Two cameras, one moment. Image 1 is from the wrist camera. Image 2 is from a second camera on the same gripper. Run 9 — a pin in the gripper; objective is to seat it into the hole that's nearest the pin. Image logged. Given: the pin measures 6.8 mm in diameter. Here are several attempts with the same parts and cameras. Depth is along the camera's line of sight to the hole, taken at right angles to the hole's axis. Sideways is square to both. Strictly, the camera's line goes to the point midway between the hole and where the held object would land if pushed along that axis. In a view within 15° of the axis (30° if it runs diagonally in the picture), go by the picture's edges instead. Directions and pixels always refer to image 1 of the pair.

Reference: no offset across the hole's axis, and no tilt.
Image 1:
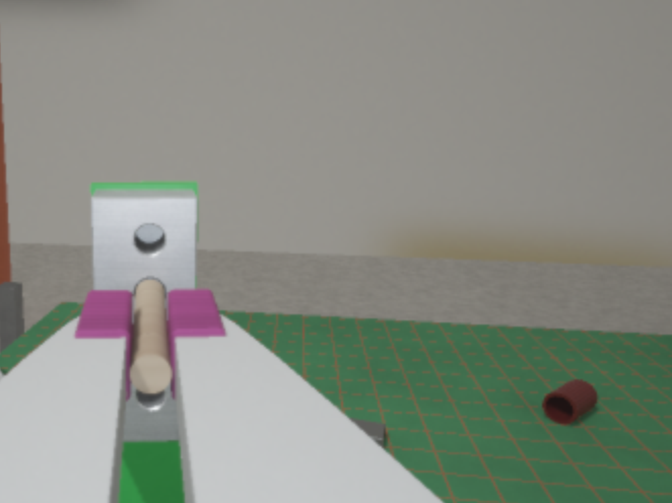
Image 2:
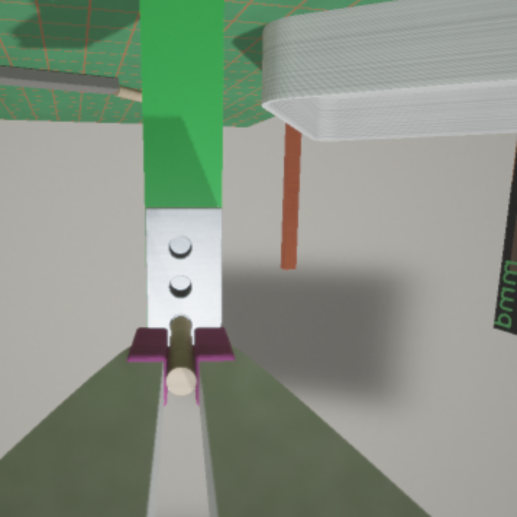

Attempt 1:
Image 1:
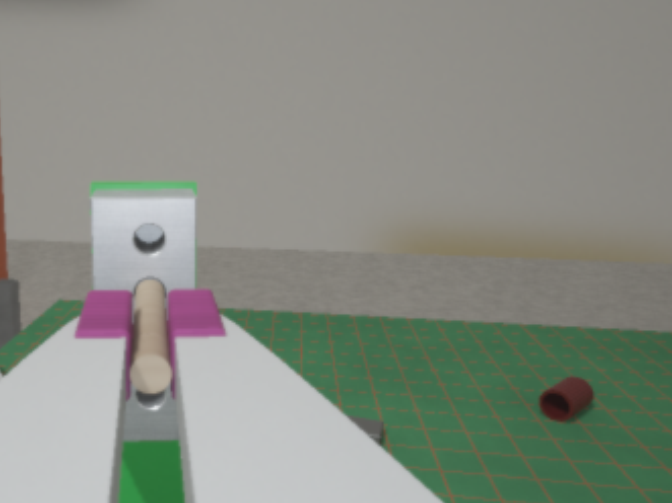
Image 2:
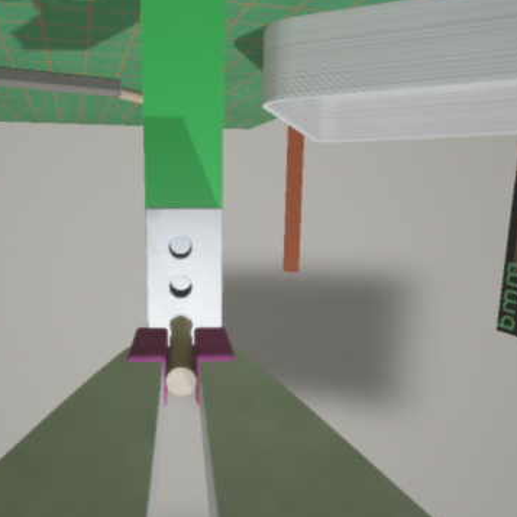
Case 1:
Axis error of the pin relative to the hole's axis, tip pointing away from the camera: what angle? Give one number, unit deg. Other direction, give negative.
0

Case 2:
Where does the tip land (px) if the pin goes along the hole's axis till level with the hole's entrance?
(150, 293)

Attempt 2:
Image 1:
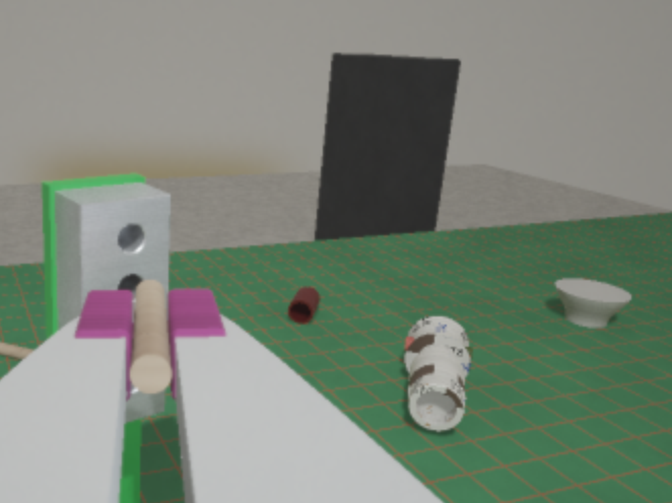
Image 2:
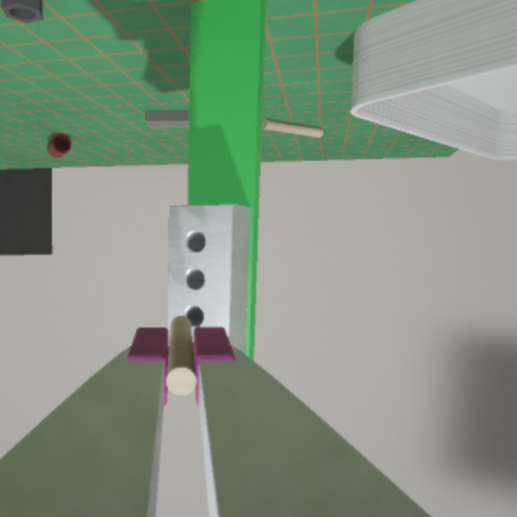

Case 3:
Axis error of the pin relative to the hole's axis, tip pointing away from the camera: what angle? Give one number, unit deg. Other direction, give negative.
27

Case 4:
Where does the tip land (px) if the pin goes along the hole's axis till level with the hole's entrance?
(131, 280)

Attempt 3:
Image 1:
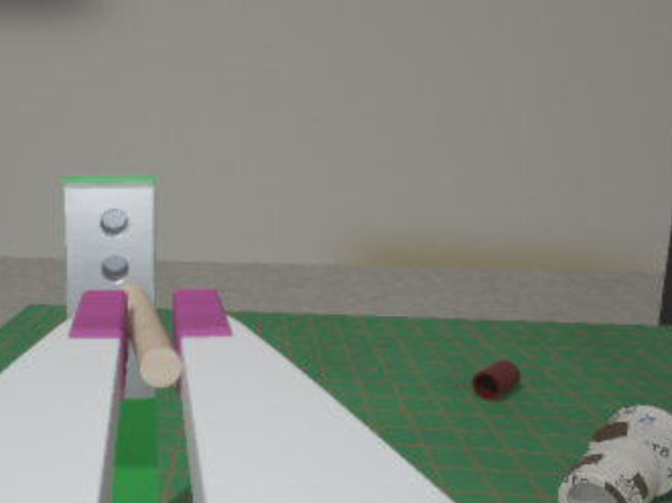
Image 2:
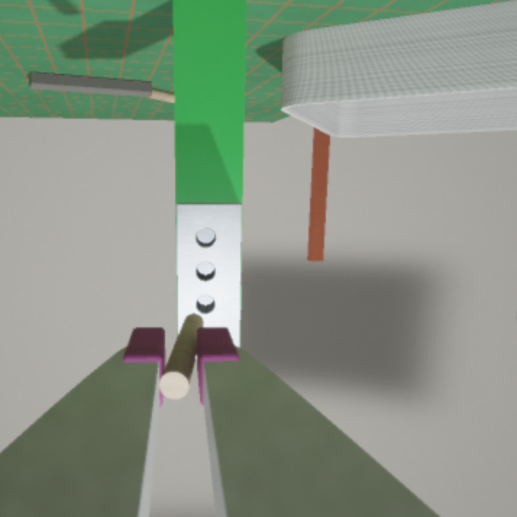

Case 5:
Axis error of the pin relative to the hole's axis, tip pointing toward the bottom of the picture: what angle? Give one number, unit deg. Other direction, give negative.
1

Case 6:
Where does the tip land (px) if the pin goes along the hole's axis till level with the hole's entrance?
(128, 271)
